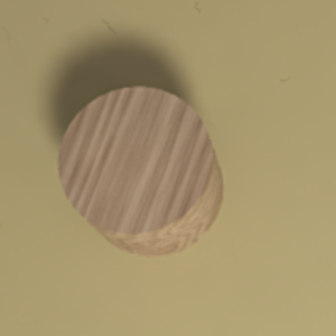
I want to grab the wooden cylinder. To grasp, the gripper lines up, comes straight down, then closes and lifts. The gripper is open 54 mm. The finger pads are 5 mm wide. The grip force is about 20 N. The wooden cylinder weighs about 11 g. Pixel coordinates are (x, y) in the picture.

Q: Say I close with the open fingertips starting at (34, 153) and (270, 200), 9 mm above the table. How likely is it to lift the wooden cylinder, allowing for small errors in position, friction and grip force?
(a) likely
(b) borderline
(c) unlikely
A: a
